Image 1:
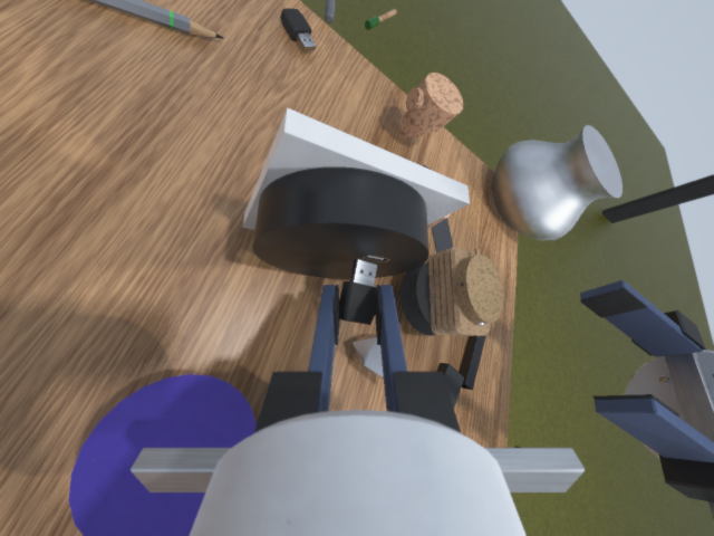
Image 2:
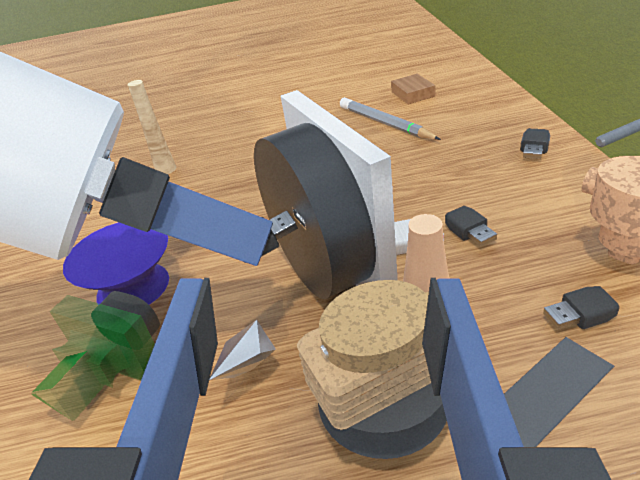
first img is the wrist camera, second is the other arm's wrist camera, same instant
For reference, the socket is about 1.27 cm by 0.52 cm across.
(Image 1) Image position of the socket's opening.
[376, 258]

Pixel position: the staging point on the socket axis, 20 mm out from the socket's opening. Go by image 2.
[262, 233]

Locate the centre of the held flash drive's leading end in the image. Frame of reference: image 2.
[292, 219]

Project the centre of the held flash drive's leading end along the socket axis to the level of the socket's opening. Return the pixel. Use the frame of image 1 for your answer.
[365, 258]

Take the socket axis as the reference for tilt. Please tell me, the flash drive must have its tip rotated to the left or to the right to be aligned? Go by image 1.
To the left.

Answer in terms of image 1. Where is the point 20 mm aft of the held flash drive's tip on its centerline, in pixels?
[358, 300]

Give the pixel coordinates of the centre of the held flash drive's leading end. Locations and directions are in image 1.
[365, 262]

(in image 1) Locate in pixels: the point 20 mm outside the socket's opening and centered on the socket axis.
[376, 296]

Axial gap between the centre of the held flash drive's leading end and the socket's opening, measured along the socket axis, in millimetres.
1.9 mm

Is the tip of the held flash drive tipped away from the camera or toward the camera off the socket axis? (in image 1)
Toward

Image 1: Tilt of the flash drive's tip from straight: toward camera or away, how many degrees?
Toward, 7°

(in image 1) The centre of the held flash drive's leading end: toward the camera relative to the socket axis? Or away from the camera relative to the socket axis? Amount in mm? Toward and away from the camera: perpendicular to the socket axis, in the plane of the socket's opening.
0.2 mm toward

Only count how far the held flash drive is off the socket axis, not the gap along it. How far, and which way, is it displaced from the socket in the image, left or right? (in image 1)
5.4 mm left

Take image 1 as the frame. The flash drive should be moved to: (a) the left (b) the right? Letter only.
b

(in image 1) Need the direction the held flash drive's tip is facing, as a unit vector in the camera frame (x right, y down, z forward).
[0.19, -0.97, 0.15]

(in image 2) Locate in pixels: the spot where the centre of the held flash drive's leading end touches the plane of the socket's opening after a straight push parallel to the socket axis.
[295, 217]

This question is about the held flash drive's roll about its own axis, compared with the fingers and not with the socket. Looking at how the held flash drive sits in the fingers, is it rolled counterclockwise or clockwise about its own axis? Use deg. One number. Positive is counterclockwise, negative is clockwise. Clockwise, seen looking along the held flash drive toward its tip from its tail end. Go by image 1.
-29

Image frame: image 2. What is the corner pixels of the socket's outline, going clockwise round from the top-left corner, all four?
[292, 207], [304, 220], [305, 228], [294, 216]

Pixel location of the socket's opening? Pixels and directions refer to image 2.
[299, 218]

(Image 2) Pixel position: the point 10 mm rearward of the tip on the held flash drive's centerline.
[274, 229]
